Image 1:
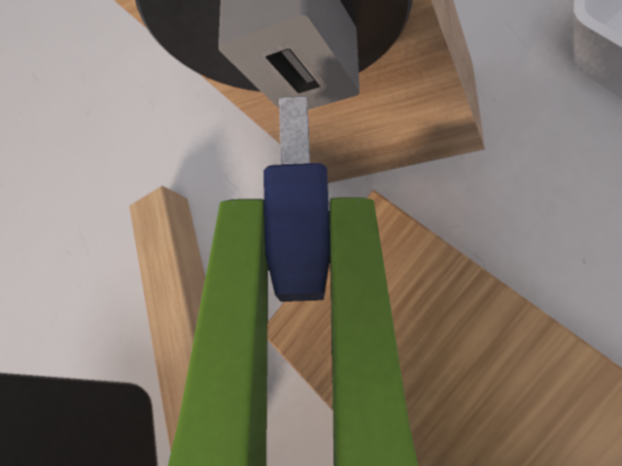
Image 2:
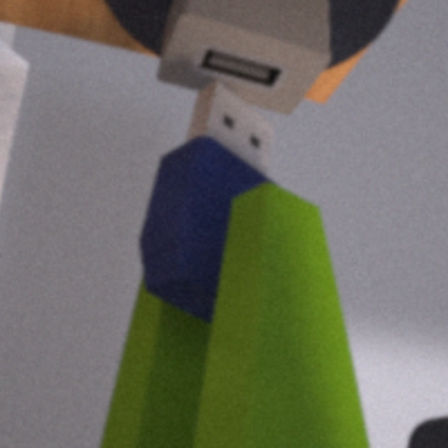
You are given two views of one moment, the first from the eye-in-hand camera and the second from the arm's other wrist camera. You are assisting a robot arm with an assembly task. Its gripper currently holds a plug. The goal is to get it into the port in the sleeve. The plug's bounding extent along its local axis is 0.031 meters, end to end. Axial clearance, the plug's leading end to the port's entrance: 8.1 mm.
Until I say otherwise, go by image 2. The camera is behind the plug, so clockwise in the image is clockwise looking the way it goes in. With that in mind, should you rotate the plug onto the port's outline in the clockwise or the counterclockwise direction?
Rotate it in the counterclockwise direction.

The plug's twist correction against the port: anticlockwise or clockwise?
The twist correction is anticlockwise.

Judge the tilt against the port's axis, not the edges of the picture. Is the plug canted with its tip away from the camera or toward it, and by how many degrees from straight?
Tip away from the camera, 3°

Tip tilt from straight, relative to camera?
3° away from the camera.
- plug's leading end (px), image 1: [294, 113]
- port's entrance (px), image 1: [294, 72]
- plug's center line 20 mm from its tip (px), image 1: [298, 227]
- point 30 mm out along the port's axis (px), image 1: [295, 234]
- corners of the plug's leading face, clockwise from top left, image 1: [278, 96], [307, 95], [308, 127], [284, 128]
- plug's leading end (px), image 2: [236, 108]
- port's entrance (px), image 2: [240, 68]
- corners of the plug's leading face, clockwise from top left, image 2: [196, 92], [217, 79], [275, 124], [253, 135]
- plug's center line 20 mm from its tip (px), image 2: [214, 223]
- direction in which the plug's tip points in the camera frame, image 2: [0.14, -0.87, 0.48]
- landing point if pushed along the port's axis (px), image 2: [240, 68]
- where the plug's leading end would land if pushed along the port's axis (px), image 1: [294, 72]

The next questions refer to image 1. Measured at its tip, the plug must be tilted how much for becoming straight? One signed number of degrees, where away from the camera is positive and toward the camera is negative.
+6°

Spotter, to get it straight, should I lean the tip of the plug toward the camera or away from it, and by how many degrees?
Away from the camera, 6°
